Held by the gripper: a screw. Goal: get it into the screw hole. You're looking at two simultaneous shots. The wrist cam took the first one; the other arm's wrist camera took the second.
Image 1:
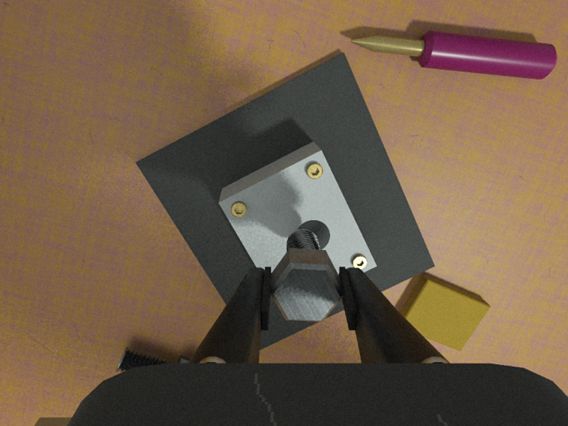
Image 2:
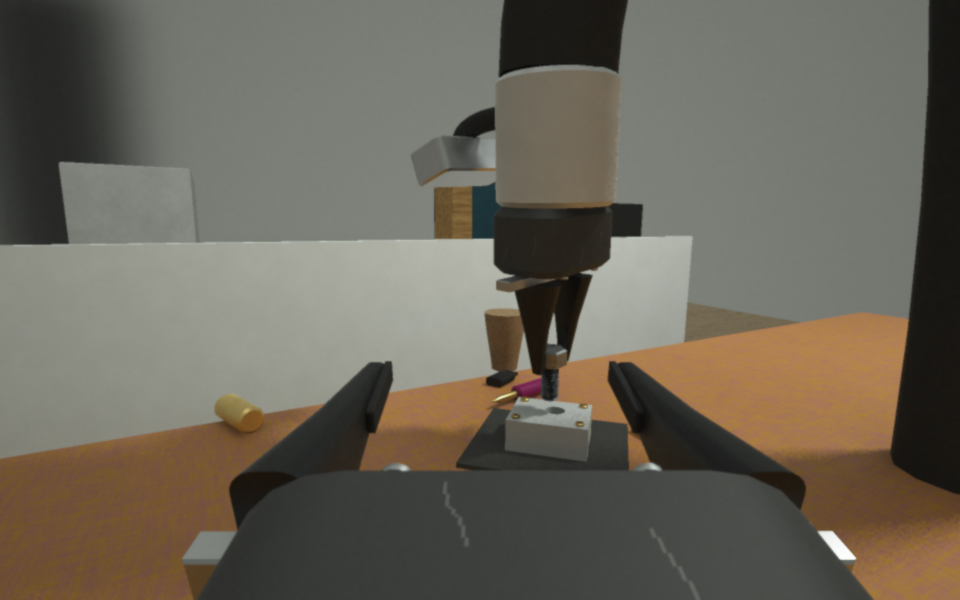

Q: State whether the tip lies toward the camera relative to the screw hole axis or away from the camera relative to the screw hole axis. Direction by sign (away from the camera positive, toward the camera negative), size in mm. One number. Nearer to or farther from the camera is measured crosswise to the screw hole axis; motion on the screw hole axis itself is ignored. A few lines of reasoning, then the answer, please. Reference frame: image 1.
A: Image 1: tip at (302, 243), screw hole at (312, 236)
Image 2: tip at (549, 397), screw hole at (555, 410)
Let g be the gap along the axis, d the offset away from image 1's camera, and s the offset to the right in image 1
s ≈ -4.4 mm
In image 1 it looks 1.1 mm out along the axis: 0.39 g + 0.92 d + 0.03 s = 1.1
In image 2 it looks 8.0 mm out along the axis: 0.93 g - 0.1 d + 0.36 s = 8.0
Solving: g = 10.0 mm, d = -2.9 mm
Final answer: -2.9

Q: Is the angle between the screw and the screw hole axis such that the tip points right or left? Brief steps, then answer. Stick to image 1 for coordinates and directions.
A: Tip at (302, 243)
30 mm back along its center line: (306, 285)
If it were straight, that would be at (314, 282)
The difference has a component of 8.7 px left
At about 3.4 px/mm, that's 8.7 / 3.4 = 2.6 mm
Its tail end leans asin(2.6 / 30) = 5° that way, so its tip points right
Final answer: Right

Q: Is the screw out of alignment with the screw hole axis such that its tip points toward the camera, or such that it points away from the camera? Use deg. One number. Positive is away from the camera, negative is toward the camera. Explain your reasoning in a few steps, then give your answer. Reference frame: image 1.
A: If it were straight, the screw would be seen about 23° from end-on
It's seen about 24° from end-on
Its tail end leans 24 - 23 = 1° away from the camera, so its tip points toward the camera
Final answer: -1

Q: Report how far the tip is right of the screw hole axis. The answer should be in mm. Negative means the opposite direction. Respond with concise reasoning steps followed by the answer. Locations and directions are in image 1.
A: Tip at (302, 243), screw hole at (312, 236)
Gap along the axis ≈ 10.1 mm
Pushed straight in, it lands at (299, 233)
Its miss has a component of 11.6 px left
Scale that way ≈ 2.61 px/mm
Offset = 11.6 / 2.61 = 4.4 mm
Final answer: -4.4
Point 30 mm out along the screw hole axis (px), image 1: (325, 270)
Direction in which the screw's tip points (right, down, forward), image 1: [0.00, -0.35, 0.94]
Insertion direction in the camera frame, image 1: [-0.08, -0.31, 0.95]
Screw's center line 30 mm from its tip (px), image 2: (550, 355)
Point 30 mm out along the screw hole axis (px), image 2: (556, 367)
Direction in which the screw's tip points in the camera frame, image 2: [0.02, 0.97, 0.24]
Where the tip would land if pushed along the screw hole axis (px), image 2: (549, 411)

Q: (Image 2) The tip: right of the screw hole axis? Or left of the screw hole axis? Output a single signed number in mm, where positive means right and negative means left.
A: -3.9

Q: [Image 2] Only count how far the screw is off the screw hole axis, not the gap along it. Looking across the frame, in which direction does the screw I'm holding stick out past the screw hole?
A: To the left.

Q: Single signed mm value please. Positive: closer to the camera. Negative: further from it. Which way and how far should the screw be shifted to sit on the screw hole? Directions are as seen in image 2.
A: -3.5

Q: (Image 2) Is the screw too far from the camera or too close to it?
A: Too close to the camera, by 3.5 mm.
